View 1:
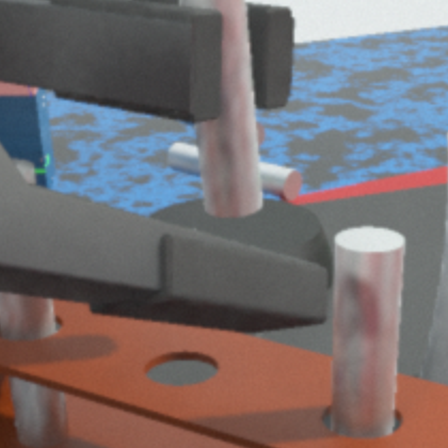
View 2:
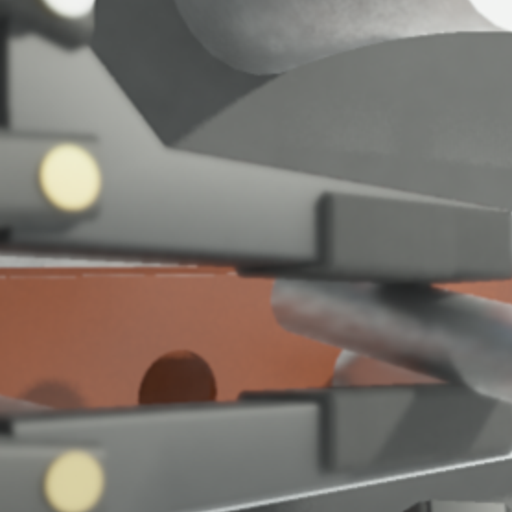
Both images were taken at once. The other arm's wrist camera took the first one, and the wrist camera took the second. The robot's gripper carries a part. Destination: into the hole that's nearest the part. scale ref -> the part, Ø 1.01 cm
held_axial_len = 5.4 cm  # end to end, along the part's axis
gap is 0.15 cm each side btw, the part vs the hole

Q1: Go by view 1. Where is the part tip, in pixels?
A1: (233, 205)
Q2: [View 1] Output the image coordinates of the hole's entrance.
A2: (181, 368)
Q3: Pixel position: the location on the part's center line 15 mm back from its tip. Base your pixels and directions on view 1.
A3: (224, 119)
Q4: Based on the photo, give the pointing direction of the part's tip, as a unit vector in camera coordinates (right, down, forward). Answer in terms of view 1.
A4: [0.06, 0.79, 0.62]
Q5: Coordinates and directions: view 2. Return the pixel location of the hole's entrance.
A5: (178, 396)
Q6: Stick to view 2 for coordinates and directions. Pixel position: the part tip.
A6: (302, 295)
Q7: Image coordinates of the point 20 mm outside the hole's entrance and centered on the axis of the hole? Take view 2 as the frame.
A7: (267, 414)
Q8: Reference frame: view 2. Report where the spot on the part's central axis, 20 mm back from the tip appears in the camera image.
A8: (411, 325)
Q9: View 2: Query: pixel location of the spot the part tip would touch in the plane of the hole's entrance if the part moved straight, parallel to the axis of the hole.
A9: (188, 283)
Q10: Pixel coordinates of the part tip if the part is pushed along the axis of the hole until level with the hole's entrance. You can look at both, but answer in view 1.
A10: (237, 336)
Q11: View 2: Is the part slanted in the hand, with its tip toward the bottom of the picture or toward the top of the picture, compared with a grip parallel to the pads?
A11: up
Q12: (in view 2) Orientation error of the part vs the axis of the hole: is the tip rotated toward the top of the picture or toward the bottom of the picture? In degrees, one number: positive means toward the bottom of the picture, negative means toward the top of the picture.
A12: -6
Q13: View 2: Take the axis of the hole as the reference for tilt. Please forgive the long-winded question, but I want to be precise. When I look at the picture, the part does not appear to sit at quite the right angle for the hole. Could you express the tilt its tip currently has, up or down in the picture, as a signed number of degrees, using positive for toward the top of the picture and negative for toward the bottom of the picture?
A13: +6°
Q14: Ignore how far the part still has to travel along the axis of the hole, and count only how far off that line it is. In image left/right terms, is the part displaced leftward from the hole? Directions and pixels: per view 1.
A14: No
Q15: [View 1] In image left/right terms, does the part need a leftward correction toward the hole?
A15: Yes
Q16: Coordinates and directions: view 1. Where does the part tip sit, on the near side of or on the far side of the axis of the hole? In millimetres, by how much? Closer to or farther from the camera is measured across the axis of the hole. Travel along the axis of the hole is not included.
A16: 12.1 mm to the far side
